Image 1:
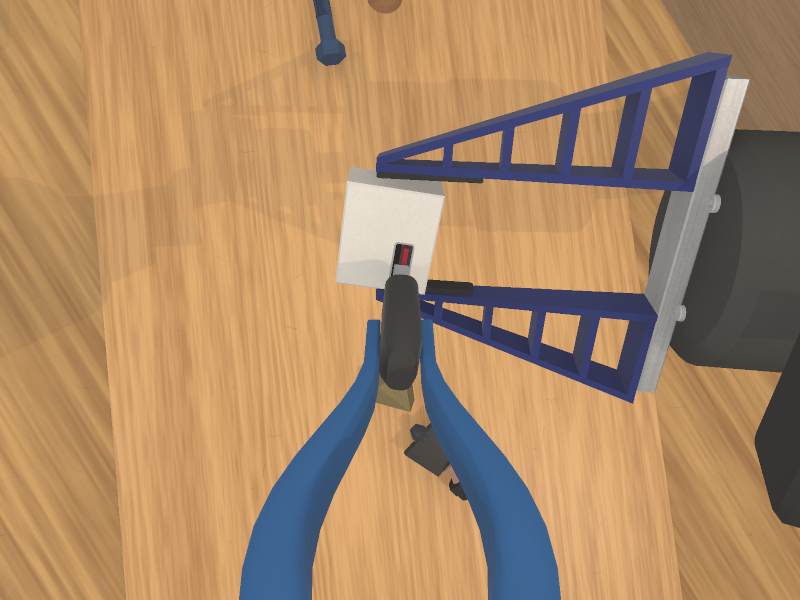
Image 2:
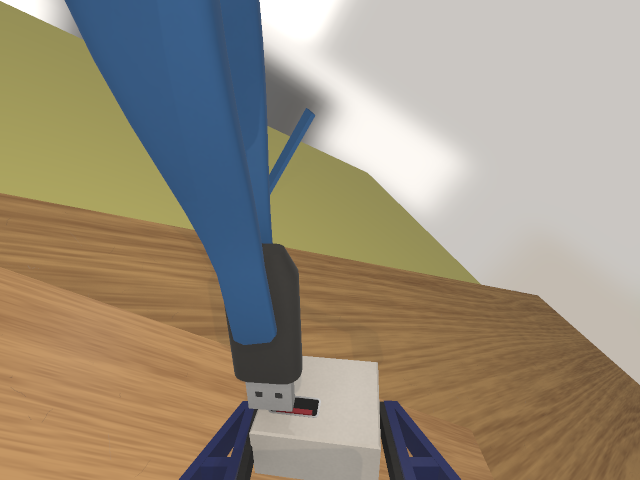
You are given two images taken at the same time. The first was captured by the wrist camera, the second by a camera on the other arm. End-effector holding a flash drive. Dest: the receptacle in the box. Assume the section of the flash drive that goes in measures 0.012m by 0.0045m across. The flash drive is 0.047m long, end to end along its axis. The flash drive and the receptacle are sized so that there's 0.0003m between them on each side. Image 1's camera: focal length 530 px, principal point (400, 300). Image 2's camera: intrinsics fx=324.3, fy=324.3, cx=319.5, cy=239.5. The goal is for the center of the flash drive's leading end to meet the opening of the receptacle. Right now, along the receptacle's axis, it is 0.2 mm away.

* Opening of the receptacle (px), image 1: (401, 263)
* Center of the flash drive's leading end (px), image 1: (399, 282)
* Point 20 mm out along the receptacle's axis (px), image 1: (402, 294)
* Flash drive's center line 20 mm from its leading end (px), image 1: (399, 314)
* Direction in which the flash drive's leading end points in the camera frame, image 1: [-0.01, -0.48, 0.88]
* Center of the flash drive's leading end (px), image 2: (272, 403)
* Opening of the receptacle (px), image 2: (294, 405)
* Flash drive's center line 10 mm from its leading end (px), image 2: (269, 375)
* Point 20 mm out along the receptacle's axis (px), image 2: (291, 347)
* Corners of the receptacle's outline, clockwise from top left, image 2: (274, 395), (319, 399), (316, 416), (269, 411)
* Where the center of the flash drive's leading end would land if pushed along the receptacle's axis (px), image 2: (272, 404)
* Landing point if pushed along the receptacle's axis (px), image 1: (399, 281)
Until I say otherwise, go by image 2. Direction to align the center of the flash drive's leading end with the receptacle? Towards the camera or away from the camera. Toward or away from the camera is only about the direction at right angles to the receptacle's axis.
Towards
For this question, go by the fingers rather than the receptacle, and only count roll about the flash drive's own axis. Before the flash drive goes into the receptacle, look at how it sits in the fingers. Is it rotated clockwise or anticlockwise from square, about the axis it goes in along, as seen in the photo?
It's rotated clockwise from square.
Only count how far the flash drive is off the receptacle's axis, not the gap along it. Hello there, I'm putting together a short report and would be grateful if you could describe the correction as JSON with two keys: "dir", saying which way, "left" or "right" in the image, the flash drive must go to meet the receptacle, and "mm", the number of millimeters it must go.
{"dir": "right", "mm": 6.1}
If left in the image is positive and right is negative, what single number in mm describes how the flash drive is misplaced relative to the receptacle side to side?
+6.1 mm
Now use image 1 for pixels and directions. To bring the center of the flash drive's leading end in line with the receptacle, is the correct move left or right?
Right
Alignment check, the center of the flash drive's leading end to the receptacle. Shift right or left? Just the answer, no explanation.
Right
